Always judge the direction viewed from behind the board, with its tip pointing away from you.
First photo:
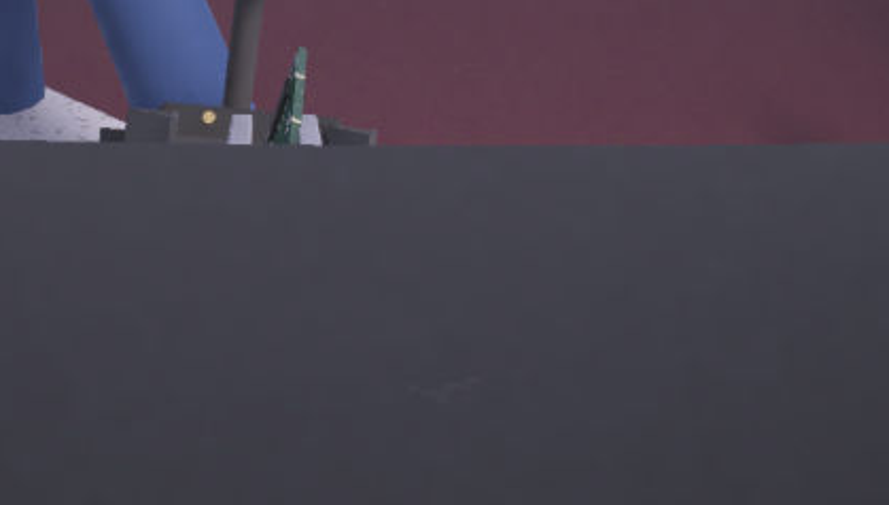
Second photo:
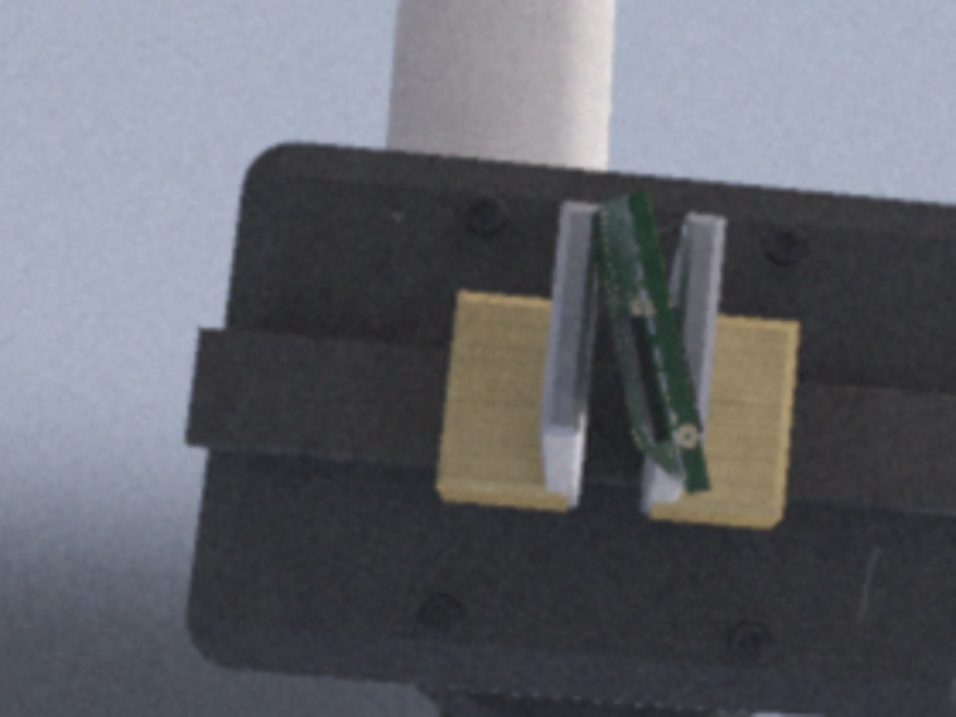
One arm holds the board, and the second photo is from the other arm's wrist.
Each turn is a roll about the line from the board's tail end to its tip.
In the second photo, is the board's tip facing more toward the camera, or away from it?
toward
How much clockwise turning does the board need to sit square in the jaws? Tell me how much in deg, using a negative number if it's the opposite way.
-18
